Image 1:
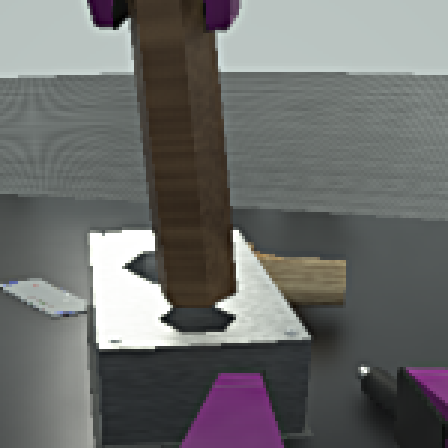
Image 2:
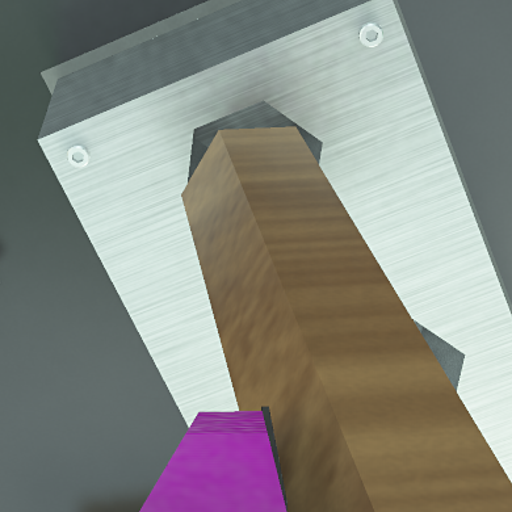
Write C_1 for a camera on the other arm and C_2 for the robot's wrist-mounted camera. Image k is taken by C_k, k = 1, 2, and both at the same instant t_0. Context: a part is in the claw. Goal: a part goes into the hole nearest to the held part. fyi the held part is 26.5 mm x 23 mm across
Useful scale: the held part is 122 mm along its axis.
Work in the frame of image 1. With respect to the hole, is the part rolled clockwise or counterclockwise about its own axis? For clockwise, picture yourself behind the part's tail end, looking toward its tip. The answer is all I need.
clockwise

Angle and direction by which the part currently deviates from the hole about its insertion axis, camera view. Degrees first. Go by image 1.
23.2° clockwise

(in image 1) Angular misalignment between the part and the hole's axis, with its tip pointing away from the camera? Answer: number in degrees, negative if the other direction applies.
1.2

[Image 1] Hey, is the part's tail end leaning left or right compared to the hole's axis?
left
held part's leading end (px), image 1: (198, 294)
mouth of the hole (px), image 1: (198, 317)
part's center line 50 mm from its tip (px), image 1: (183, 145)
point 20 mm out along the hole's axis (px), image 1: (199, 261)
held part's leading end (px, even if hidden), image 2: (255, 188)
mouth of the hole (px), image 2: (253, 170)
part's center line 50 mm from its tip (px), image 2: (312, 317)
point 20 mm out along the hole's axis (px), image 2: (259, 216)
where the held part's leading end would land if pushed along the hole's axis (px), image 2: (253, 170)
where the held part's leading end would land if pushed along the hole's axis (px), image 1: (198, 317)

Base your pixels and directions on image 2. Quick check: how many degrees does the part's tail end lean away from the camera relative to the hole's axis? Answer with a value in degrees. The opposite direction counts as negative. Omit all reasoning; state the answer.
-1.9

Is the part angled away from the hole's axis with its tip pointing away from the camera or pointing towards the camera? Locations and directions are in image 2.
away
